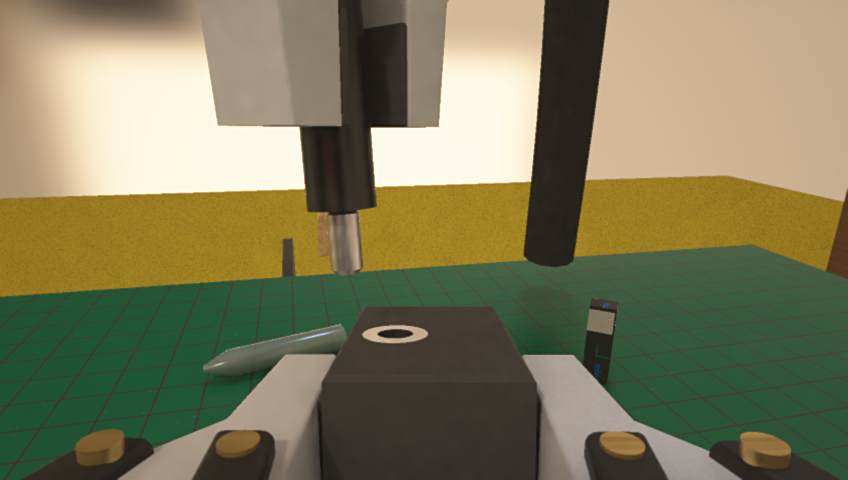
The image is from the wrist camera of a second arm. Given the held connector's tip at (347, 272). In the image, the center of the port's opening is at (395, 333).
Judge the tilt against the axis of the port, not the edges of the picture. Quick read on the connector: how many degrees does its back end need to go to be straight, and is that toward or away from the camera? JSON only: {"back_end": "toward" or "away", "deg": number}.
{"back_end": "away", "deg": 3}
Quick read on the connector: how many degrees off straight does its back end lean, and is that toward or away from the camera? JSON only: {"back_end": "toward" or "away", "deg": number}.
{"back_end": "toward", "deg": 3}
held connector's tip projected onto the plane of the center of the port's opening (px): (348, 334)
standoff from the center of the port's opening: 10.7 mm
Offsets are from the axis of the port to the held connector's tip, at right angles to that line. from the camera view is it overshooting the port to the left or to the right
to the left
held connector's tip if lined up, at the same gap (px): (394, 272)
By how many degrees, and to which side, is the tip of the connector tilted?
4° to the right
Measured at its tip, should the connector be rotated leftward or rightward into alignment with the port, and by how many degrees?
Leftward, 4°
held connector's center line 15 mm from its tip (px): (340, 184)
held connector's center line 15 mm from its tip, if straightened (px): (346, 184)
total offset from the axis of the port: 8.1 mm
